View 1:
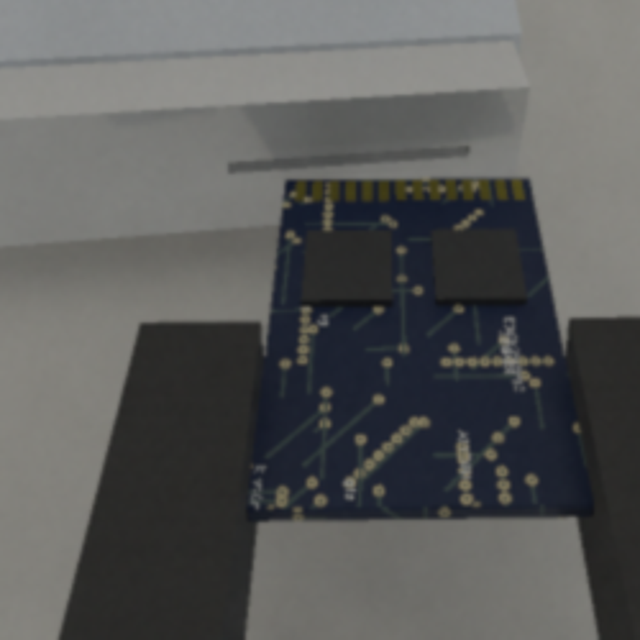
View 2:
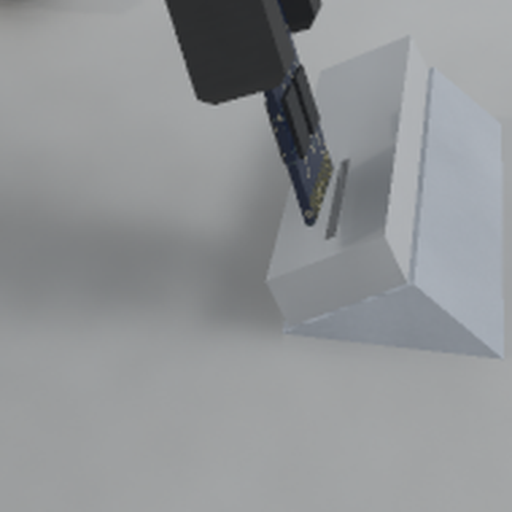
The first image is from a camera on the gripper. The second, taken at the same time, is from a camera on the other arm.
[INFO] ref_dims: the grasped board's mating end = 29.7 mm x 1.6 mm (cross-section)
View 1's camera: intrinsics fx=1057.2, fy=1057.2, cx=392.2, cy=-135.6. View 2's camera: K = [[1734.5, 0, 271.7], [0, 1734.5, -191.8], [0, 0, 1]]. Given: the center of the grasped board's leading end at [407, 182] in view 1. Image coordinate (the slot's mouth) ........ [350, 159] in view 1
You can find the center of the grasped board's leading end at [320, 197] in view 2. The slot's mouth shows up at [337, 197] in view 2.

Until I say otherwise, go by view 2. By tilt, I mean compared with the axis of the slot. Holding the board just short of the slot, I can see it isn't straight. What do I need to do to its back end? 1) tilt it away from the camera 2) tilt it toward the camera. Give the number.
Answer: 2

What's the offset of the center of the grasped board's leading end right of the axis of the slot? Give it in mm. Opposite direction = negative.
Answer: -2.6

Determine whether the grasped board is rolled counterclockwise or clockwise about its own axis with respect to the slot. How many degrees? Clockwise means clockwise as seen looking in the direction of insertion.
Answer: counterclockwise, 3°

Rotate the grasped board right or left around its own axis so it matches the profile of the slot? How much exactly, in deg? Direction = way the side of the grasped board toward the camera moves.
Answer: left, 3°

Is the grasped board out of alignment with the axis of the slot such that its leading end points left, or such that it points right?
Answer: left

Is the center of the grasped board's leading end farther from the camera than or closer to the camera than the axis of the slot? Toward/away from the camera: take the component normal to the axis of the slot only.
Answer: closer

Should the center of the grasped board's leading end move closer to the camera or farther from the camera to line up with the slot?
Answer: farther

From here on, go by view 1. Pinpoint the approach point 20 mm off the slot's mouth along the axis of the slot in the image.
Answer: [371, 297]

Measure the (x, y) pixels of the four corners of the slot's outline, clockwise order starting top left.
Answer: [227, 162], [470, 145], [468, 156], [227, 173]

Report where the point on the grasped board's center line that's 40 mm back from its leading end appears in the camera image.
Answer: [419, 492]

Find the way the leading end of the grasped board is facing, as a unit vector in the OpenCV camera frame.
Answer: [-0.01, -0.40, 0.92]

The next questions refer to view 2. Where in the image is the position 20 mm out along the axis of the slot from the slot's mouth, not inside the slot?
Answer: [287, 95]

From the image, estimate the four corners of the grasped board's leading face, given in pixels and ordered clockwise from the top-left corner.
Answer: [325, 172], [334, 170], [315, 225], [306, 227]

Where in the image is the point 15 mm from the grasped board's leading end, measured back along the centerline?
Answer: [293, 111]

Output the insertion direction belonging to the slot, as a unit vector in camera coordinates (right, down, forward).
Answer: [0.43, 0.89, 0.15]

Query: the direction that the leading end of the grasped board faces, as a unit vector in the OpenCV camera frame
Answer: [0.30, 0.95, 0.04]

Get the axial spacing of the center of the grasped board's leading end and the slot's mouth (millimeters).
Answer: 3.7 mm

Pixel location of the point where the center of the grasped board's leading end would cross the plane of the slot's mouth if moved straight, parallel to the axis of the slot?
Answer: [330, 216]

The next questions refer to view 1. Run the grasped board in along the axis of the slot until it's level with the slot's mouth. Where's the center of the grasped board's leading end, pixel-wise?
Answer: [402, 160]

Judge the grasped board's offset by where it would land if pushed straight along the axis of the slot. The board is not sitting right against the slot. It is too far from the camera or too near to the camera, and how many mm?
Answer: Too far from the camera, by 1.9 mm.
